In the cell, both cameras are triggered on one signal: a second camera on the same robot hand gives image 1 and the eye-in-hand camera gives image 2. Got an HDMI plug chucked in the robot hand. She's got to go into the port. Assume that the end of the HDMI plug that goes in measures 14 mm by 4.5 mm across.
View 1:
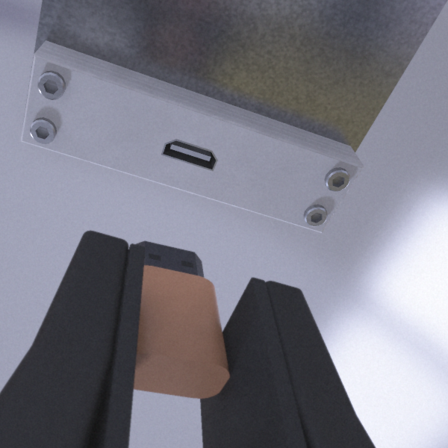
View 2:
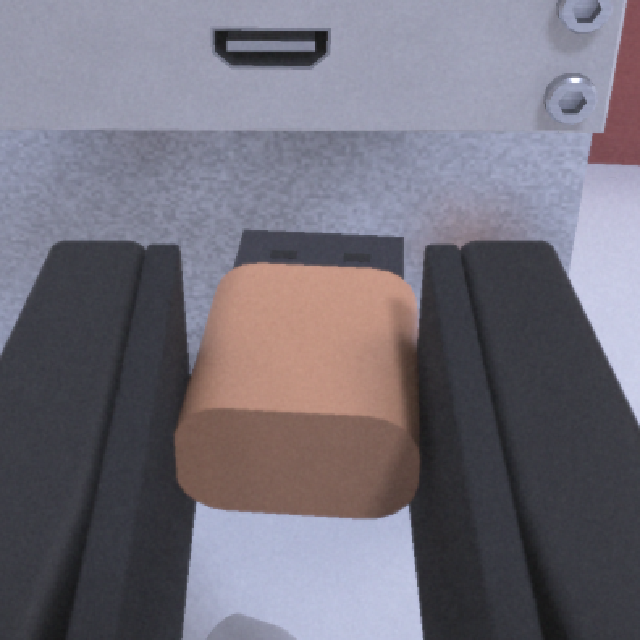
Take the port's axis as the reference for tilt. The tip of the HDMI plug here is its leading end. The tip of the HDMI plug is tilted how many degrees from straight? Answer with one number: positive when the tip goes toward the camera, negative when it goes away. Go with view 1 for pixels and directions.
+4°
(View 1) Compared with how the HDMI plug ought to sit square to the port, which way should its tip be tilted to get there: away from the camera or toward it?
Away from the camera
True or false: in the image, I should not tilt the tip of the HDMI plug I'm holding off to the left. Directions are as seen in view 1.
True
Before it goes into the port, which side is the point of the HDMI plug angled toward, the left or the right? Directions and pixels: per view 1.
It's angled toward the left.
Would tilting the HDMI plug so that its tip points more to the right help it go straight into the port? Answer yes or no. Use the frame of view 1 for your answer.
yes
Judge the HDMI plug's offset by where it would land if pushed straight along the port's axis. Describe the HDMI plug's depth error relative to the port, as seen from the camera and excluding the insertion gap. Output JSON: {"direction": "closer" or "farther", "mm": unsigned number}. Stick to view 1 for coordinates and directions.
{"direction": "closer", "mm": 1.8}
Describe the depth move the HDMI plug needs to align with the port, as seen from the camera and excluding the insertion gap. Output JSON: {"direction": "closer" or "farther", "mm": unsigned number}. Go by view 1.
{"direction": "farther", "mm": 1.8}
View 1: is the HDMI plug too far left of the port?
yes
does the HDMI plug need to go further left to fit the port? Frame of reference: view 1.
no
